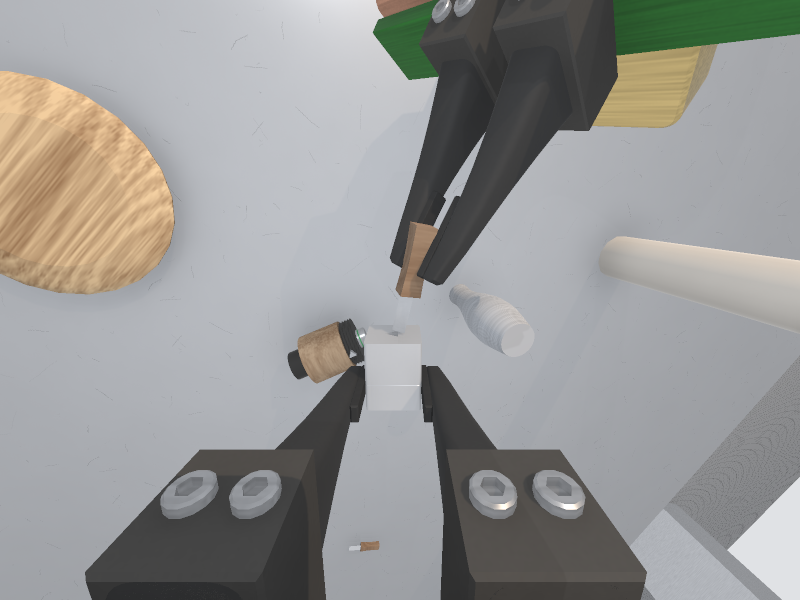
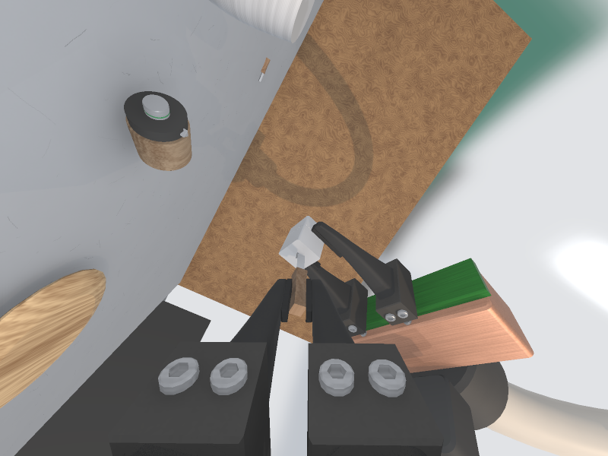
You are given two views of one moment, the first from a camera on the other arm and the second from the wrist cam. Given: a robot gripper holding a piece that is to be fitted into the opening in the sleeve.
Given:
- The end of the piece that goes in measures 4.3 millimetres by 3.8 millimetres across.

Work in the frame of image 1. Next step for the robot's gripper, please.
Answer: Swing the piece's tail end 12° to the left and 7° away from the viewer, pivoting on its tip. Roll it 18° clockwise, as seen from its tail end. Move the piece 1.8 mm to the left. Then push it straight in.
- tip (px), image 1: [399, 330]
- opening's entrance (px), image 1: [393, 333]
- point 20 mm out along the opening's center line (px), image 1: [393, 275]
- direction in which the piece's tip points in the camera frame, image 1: [-0.21, 0.91, 0.36]
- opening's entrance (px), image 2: [298, 256]
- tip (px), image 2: [300, 256]
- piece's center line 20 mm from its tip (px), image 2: [298, 282]
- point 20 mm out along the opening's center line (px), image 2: [288, 283]
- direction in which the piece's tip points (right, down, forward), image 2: [0.01, -0.53, 0.85]
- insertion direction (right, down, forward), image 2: [0.23, -0.58, 0.78]
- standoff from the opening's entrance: 1.2 mm
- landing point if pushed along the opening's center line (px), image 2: [300, 254]
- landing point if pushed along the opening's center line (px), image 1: [399, 333]
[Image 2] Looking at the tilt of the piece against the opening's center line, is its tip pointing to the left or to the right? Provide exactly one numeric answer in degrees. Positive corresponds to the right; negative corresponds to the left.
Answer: -11
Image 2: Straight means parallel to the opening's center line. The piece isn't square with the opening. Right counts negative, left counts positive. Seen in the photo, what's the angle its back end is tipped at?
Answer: -11°
